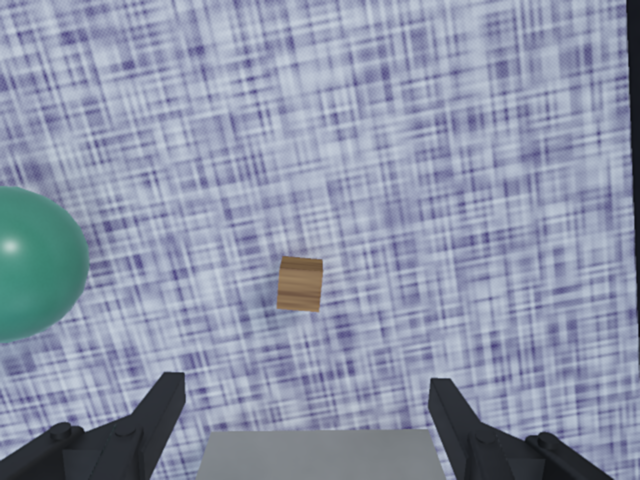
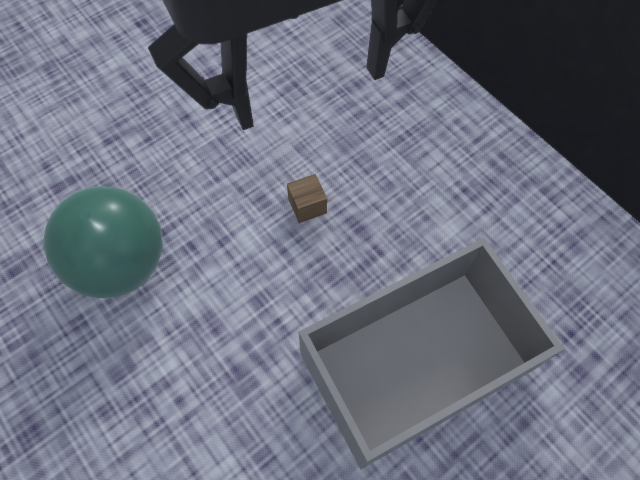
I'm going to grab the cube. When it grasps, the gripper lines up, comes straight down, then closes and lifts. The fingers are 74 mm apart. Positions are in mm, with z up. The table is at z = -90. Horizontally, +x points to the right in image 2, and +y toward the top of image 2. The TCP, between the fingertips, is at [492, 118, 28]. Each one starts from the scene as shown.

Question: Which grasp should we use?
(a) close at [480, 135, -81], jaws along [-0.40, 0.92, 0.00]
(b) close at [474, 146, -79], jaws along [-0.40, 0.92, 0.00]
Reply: (a)

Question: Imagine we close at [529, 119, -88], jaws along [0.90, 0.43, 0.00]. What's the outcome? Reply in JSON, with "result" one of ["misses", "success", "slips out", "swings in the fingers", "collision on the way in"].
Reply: {"result": "collision on the way in"}

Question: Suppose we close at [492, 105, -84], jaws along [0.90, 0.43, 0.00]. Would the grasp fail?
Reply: No

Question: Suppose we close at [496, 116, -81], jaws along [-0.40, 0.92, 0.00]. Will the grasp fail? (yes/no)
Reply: no

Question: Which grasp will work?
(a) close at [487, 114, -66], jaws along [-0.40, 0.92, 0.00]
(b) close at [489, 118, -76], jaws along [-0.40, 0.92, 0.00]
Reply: (b)

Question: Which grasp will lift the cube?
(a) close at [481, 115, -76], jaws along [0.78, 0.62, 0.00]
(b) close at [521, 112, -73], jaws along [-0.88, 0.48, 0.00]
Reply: (a)

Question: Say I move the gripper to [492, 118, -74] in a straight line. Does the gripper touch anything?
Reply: No.

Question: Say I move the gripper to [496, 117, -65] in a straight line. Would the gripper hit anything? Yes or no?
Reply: No

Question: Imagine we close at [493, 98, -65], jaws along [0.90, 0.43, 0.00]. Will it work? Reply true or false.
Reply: false

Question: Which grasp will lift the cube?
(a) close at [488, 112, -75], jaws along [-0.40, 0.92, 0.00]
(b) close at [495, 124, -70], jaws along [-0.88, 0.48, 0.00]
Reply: (a)

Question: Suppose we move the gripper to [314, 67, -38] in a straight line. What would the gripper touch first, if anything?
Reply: The ball

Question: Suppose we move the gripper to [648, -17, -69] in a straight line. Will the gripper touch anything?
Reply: Yes
